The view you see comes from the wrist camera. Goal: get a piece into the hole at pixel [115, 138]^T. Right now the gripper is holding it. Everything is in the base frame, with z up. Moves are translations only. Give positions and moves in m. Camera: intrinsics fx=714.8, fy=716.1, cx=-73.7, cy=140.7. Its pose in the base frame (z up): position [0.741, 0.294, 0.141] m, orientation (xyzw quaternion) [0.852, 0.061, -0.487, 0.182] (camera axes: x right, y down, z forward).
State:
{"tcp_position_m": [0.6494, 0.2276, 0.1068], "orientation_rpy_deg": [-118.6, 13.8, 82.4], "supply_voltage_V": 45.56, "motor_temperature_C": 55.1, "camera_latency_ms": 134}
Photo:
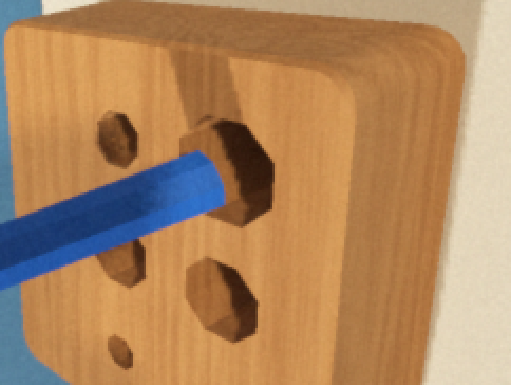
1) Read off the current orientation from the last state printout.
[-118.6, 13.8, 82.4]
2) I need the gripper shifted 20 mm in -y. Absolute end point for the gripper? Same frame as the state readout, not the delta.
[0.6494, 0.2076, 0.1068]
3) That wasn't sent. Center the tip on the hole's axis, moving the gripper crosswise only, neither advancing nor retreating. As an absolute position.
[0.6256, 0.2269, 0.1068]
